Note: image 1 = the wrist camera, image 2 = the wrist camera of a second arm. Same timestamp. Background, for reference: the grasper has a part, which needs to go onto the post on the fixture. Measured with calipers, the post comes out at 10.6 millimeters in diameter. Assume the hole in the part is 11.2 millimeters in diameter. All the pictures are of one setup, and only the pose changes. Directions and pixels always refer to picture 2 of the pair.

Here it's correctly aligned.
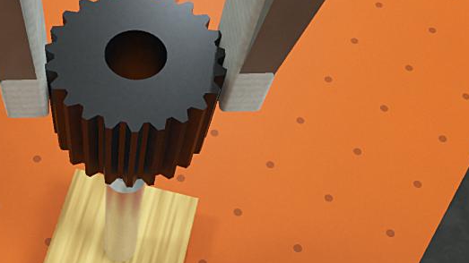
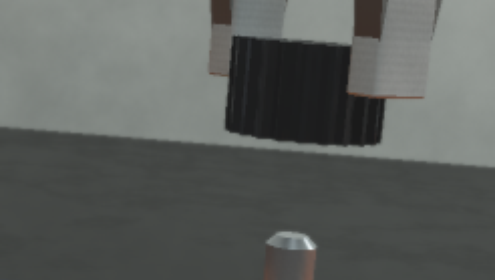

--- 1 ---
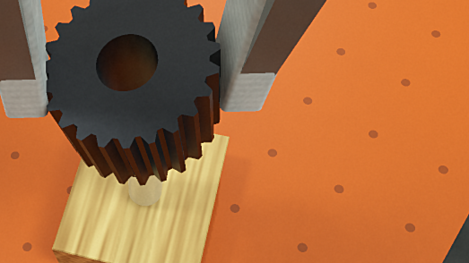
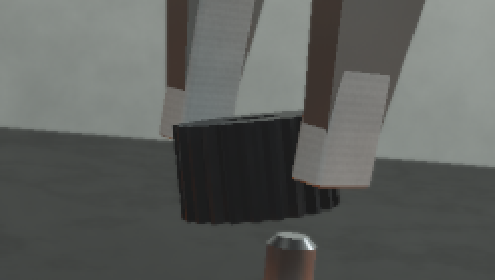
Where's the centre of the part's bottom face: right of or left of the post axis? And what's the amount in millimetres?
7 mm left
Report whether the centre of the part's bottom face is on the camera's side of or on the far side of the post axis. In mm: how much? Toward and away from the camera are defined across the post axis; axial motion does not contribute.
5 mm to the camera's side
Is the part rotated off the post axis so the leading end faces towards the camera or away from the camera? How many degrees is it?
2.0° towards
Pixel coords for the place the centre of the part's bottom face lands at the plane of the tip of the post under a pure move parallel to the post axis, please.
[258, 236]
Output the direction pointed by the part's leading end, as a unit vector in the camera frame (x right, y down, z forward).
[0.10, 0.99, 0.10]

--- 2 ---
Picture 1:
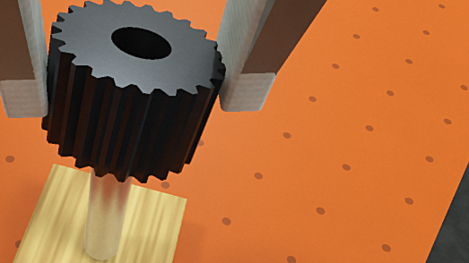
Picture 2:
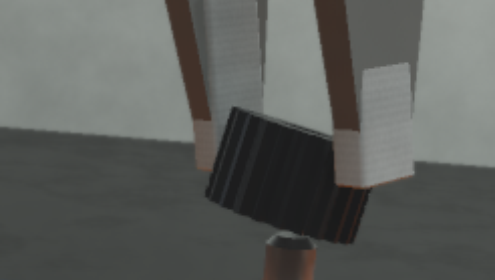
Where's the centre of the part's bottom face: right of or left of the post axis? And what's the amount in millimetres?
3 mm left
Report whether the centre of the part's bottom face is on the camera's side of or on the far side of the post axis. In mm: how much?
3 mm to the camera's side
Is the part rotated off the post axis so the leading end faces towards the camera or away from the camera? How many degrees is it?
3.4° towards
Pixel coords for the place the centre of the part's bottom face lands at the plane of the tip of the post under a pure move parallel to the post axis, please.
[276, 236]
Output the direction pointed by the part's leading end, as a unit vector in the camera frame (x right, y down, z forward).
[-0.30, 0.95, 0.12]
